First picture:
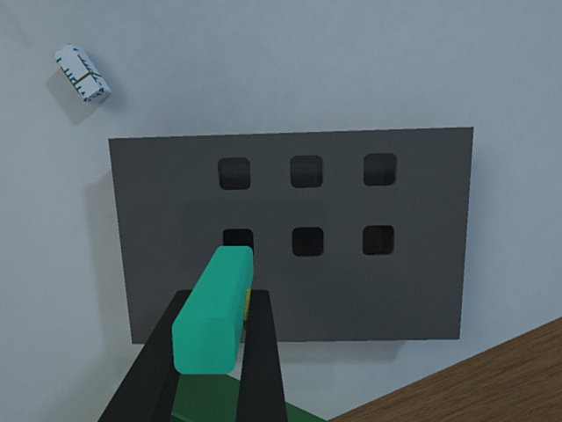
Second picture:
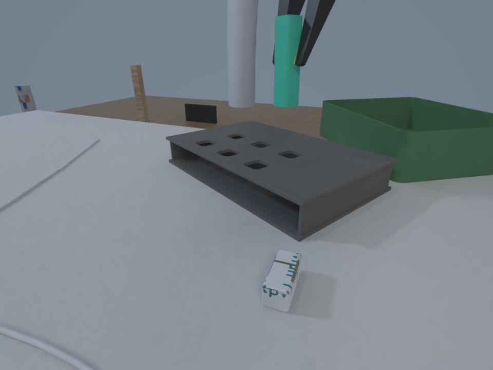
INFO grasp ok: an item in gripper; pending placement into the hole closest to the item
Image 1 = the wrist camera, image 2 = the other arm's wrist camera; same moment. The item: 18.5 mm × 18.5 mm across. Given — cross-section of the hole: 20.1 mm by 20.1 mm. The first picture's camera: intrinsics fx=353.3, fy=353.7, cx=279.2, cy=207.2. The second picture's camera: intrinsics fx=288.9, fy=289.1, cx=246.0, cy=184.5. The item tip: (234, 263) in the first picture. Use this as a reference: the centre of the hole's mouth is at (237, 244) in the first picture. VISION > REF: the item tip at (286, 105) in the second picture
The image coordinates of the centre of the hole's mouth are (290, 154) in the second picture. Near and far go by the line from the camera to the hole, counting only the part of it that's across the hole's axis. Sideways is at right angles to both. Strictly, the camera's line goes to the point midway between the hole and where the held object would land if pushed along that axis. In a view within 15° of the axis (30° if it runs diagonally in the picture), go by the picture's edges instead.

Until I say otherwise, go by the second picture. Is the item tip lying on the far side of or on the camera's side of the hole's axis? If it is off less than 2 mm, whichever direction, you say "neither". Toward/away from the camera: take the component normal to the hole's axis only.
neither
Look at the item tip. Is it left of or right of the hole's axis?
left
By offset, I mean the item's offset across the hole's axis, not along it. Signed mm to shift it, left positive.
-6.7 mm
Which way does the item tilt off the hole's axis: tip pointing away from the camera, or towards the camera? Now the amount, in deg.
towards, 0.9 degrees
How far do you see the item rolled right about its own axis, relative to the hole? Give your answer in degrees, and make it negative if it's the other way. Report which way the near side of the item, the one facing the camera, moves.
-1.8
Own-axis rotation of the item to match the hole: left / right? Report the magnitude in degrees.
right, 1.8 degrees
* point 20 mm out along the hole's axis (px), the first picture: (233, 254)
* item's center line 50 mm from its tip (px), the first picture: (217, 309)
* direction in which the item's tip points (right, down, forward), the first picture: [0.00, -0.18, 0.98]
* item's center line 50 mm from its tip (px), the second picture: (287, 47)
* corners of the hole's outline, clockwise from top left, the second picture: (276, 153), (289, 149), (304, 154), (290, 158)
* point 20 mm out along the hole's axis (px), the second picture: (291, 134)
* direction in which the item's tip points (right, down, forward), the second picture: [0.02, 0.91, 0.41]
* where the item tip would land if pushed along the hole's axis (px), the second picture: (283, 153)
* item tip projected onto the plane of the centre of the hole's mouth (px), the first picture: (246, 238)
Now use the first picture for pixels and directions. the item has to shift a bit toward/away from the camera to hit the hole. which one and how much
away, 6.0 mm
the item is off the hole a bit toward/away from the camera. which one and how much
toward, 6.0 mm
